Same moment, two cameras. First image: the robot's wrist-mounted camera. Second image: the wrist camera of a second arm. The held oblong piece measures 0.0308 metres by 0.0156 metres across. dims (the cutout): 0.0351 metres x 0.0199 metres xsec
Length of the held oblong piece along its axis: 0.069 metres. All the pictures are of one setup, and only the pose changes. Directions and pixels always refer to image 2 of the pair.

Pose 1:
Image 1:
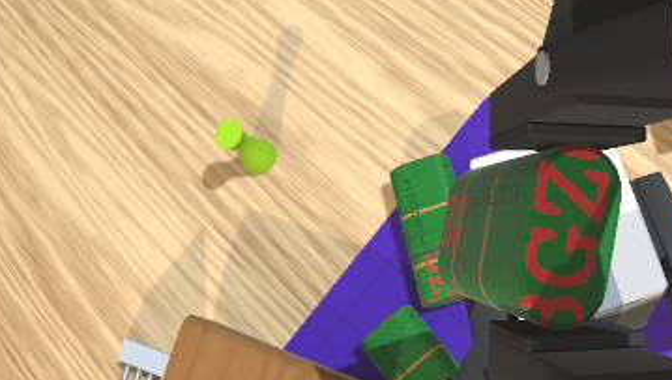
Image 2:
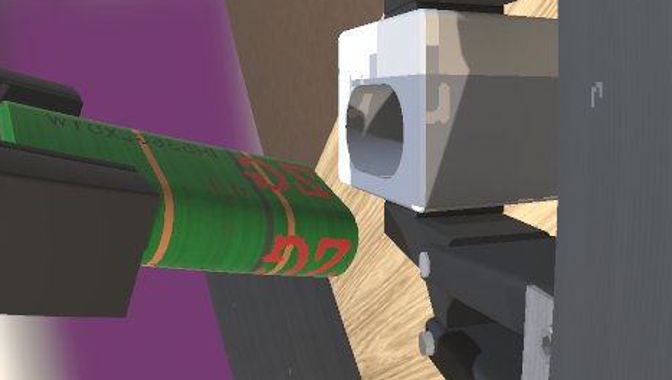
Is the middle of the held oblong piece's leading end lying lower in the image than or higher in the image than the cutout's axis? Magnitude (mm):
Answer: lower, 18.8 mm

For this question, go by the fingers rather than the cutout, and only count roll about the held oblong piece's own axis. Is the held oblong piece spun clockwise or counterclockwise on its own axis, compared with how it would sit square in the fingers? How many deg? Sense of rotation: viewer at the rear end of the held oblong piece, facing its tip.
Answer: clockwise, 10°
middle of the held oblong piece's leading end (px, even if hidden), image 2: [318, 218]

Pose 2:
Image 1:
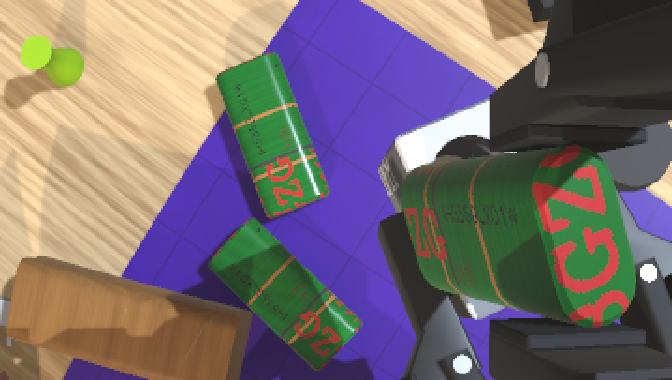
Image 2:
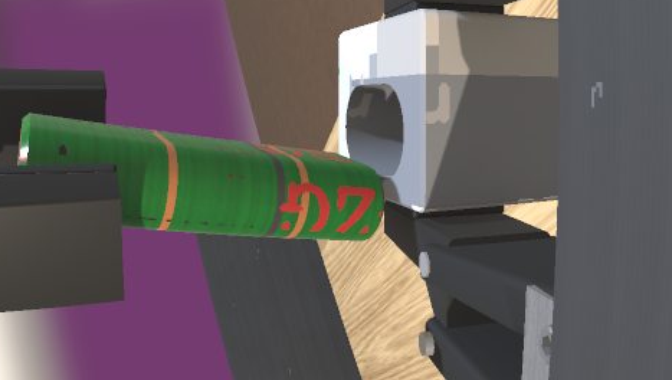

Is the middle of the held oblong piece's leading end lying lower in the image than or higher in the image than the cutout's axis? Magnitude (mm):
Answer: lower, 14.0 mm

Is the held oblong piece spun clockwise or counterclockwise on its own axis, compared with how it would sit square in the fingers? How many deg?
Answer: counterclockwise, 18°
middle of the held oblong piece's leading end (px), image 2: [349, 194]

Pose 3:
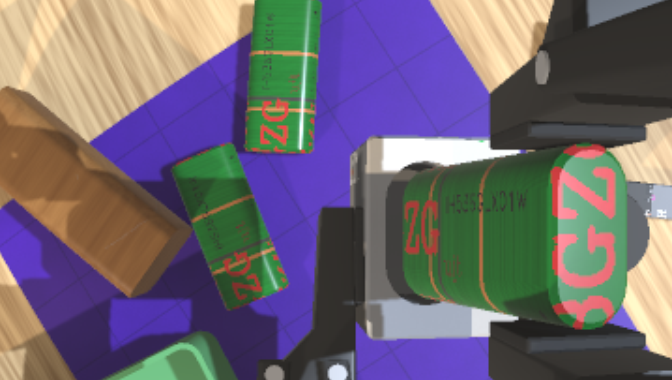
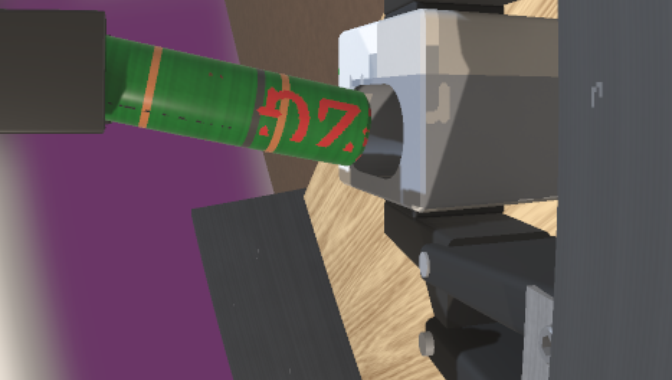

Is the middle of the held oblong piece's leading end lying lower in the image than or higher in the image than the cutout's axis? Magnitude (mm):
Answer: higher, 0.5 mm

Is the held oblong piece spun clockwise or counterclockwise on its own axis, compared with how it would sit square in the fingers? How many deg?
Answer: 0°
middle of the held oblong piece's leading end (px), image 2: [346, 128]

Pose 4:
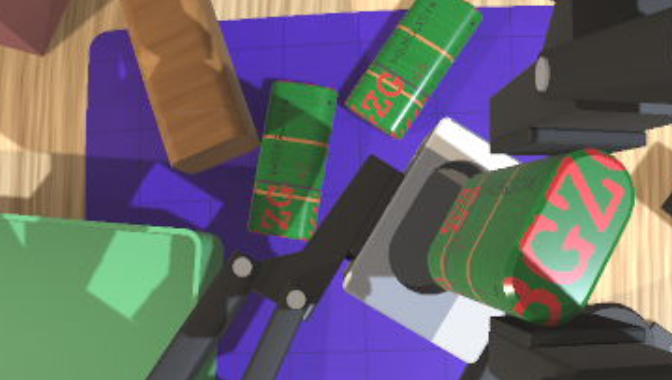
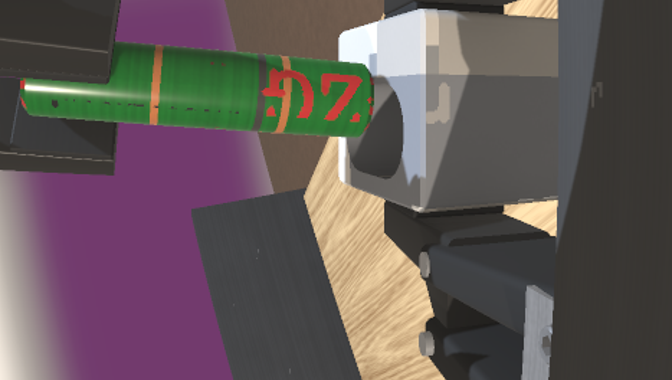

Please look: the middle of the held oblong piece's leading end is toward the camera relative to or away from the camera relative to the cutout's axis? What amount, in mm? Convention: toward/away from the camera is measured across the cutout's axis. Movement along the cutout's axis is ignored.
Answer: away, 2.1 mm

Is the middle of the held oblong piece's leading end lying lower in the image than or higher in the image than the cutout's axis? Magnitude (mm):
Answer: higher, 6.1 mm

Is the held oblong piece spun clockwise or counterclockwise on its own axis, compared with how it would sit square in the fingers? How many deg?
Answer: clockwise, 29°
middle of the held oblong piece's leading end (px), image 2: [353, 102]
